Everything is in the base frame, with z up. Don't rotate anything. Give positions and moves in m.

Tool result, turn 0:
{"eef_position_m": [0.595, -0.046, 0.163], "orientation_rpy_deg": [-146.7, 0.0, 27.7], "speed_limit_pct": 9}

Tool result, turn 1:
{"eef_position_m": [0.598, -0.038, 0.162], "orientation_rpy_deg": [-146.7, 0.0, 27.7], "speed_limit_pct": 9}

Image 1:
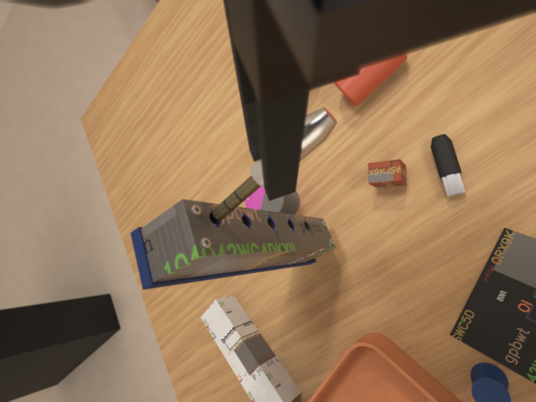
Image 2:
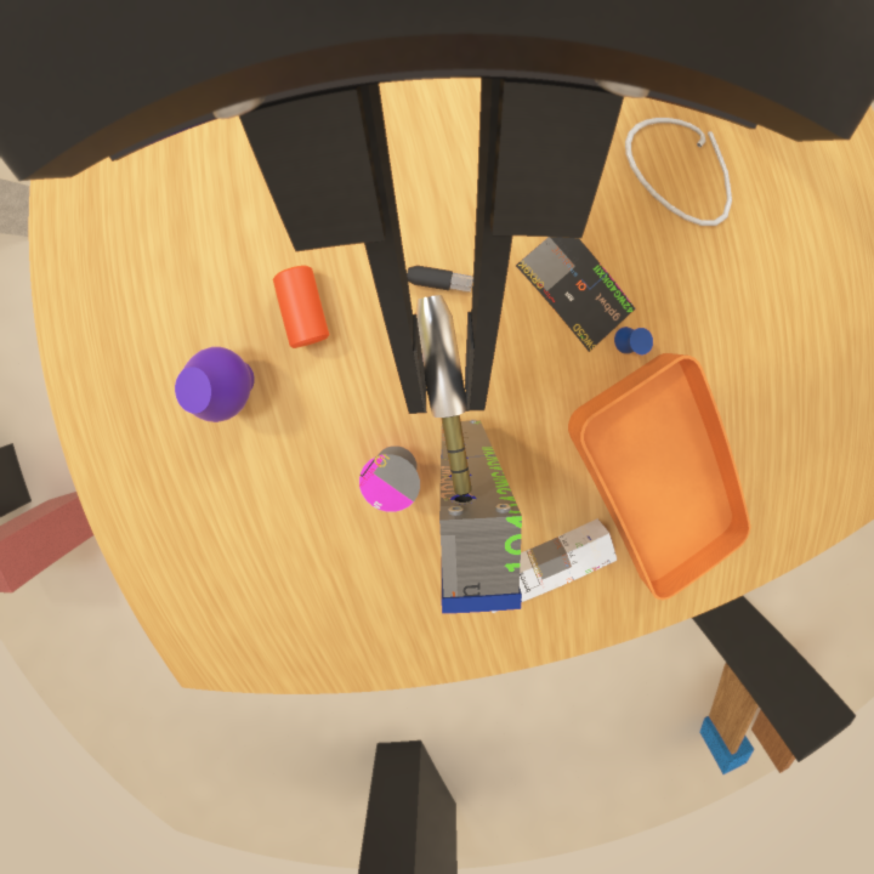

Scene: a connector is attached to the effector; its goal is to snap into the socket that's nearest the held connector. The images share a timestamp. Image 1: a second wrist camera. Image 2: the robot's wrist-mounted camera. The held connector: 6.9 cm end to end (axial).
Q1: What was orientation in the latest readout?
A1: [-146.7, 0.0, 27.7]
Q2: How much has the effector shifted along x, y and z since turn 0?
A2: [0.003, 0.008, -0.001]
